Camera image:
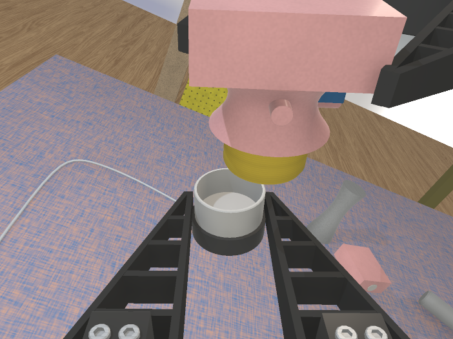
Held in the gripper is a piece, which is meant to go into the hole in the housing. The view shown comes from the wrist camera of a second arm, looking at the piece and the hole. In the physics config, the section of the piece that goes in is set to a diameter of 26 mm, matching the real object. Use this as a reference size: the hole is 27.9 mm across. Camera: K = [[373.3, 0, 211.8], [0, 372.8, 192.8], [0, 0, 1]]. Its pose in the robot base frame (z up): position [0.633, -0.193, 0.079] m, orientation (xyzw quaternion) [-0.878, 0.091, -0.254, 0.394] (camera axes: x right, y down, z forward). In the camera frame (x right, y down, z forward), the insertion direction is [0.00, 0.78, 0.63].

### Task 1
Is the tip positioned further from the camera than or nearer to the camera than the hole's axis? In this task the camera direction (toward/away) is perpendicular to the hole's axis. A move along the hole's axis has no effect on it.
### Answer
nearer

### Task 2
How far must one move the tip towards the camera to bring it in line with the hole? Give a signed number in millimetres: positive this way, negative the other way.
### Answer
-23.7

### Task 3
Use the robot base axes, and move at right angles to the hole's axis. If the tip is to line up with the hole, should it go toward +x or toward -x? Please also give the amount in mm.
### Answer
1.6 mm +x

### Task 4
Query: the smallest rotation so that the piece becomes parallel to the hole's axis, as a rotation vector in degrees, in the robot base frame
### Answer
[-1, -2, 0]

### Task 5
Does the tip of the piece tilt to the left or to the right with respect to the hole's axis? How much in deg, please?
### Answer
2° left

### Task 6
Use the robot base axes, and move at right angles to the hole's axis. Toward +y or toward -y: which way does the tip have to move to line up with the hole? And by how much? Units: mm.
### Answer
26.2 mm +y

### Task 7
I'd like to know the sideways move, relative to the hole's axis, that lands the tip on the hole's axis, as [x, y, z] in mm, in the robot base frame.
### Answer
[1.6, 26.2, -2.6]
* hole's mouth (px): (229, 188)
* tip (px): (263, 161)
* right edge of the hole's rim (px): (262, 190)
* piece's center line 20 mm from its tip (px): (271, 103)
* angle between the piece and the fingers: 90°
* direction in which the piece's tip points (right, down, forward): [-0.03, 0.78, 0.63]
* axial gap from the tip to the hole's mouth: 30.6 mm
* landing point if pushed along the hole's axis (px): (256, 229)
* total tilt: 2°
